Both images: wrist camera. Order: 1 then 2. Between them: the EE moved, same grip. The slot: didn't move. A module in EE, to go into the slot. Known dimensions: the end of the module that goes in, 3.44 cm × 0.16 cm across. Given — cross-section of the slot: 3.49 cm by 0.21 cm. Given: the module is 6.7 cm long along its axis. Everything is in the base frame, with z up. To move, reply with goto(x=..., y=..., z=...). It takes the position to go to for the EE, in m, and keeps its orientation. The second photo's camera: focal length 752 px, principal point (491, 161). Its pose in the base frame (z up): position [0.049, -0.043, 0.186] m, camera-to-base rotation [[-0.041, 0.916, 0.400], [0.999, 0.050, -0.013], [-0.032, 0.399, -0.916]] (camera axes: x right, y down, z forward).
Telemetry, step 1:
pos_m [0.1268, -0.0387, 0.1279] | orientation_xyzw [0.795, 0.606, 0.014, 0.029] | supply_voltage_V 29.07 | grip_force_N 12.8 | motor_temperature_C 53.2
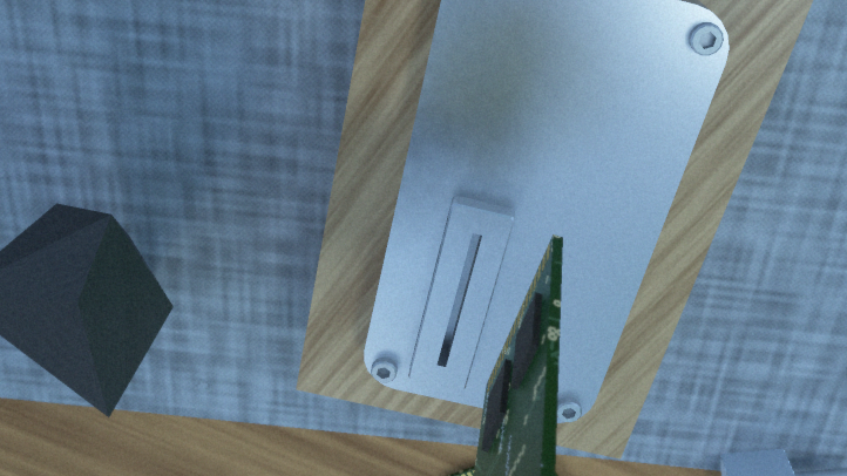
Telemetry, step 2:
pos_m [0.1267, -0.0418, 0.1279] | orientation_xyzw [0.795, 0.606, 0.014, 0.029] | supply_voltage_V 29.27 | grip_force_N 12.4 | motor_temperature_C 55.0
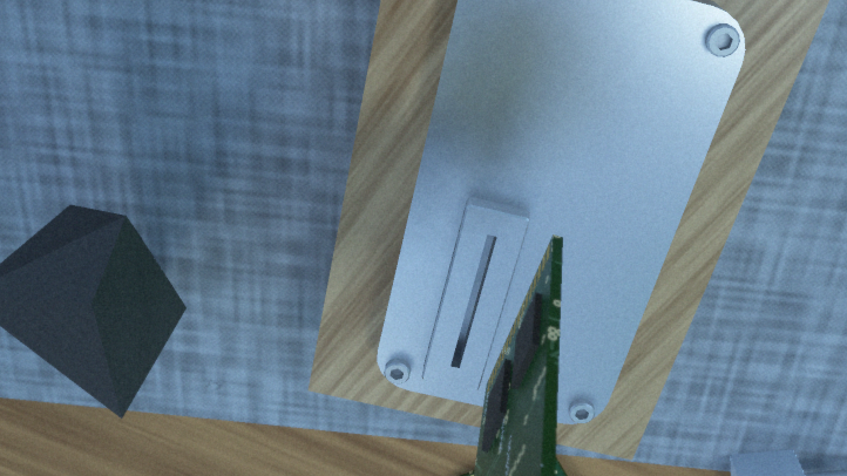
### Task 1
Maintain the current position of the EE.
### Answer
goto(x=0.1267, y=-0.0418, z=0.1279)
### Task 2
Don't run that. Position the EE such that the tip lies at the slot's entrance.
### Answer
goto(x=0.1484, y=-0.0510, z=0.0938)
